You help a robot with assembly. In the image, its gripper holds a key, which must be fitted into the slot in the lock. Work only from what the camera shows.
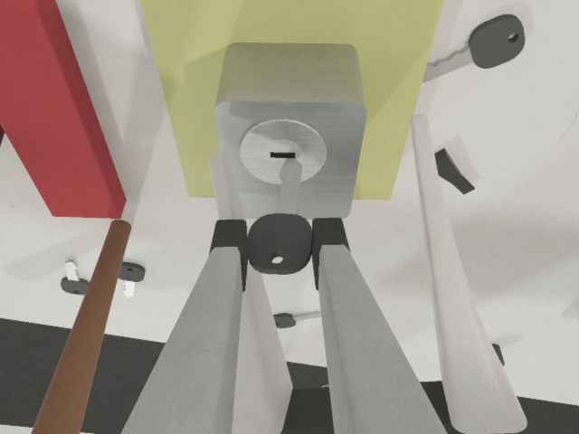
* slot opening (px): [282, 155]
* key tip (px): [291, 160]
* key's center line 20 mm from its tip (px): [284, 205]
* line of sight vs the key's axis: 49°
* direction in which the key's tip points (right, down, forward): [0.10, -0.82, 0.56]
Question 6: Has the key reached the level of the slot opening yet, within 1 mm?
yes
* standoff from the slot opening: 0.7 mm
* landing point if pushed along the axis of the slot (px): [291, 158]
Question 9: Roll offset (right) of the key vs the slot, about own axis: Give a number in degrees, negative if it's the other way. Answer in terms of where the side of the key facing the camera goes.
-8
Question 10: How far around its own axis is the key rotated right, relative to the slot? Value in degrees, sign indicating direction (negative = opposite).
-8
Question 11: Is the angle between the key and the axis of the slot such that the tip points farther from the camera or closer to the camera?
closer
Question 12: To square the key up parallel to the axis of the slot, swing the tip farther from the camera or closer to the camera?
farther
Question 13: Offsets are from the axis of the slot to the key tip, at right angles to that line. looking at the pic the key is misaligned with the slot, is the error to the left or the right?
to the right
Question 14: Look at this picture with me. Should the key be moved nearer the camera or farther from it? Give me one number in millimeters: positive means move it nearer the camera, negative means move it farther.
+1.7 mm
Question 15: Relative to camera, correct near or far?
Near
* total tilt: 8°
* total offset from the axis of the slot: 3.4 mm
